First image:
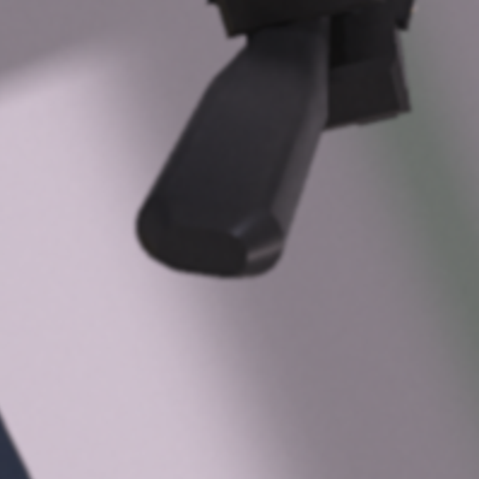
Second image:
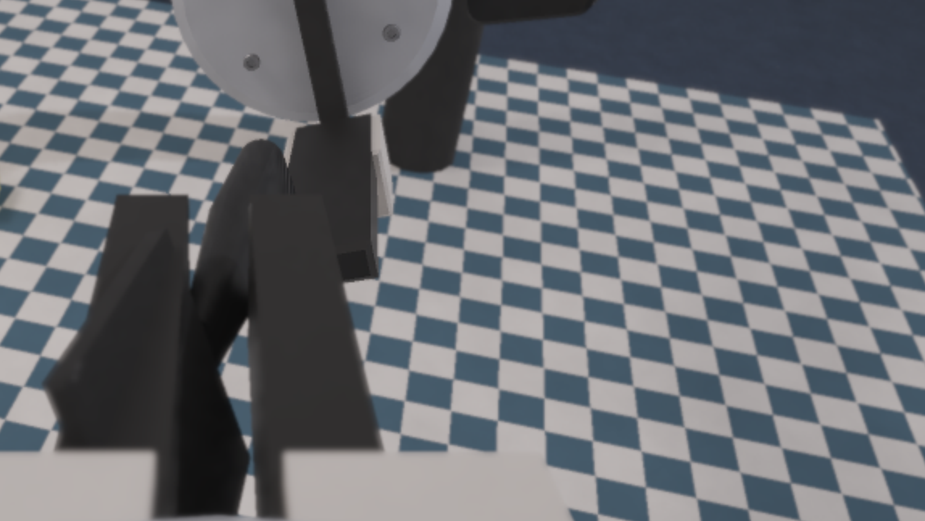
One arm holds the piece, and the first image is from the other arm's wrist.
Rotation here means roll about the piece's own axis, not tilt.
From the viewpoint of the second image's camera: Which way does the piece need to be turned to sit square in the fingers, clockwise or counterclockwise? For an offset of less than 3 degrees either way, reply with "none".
Clockwise
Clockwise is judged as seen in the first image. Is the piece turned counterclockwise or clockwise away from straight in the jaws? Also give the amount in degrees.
Clockwise, 19 degrees
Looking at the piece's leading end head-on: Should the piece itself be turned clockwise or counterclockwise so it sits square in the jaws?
Counterclockwise
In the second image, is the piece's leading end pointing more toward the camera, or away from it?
Away
